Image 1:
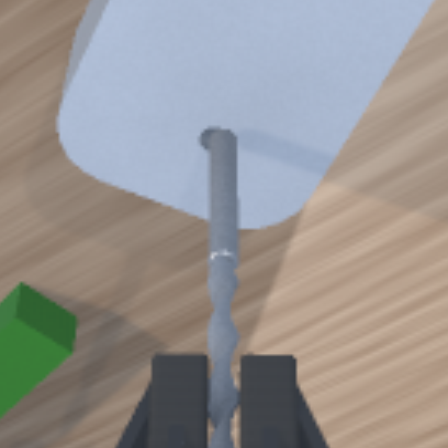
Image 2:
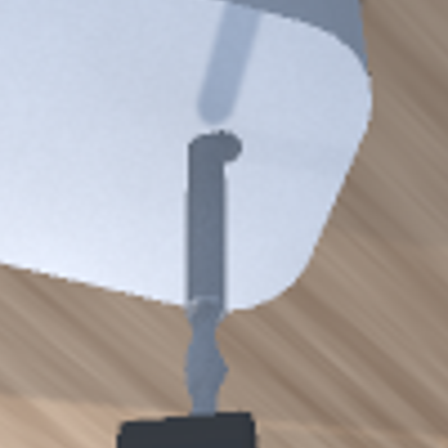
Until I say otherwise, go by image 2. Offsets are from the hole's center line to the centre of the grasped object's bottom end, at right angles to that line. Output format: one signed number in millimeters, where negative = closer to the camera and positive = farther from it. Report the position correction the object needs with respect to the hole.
1
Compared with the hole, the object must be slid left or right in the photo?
Right
